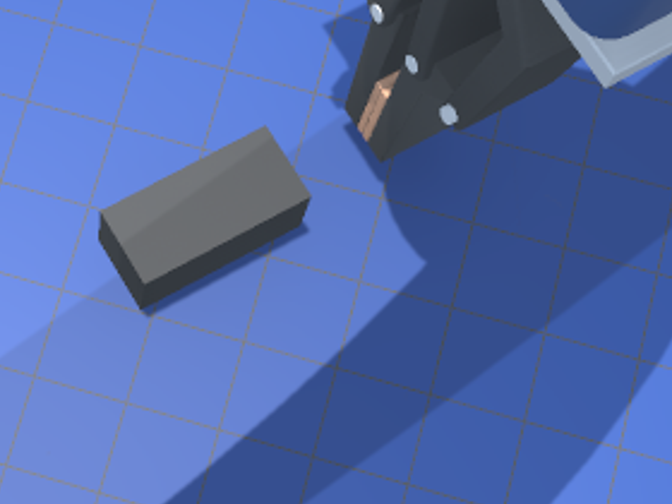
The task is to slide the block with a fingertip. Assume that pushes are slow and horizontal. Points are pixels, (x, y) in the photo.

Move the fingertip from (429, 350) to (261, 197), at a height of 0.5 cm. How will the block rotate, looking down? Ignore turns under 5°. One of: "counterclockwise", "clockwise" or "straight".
counterclockwise
